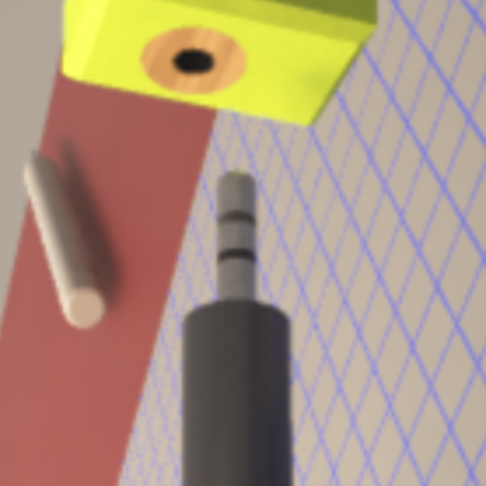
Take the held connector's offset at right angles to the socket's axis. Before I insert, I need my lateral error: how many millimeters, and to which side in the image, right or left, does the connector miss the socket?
4 mm, right
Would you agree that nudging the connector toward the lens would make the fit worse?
No
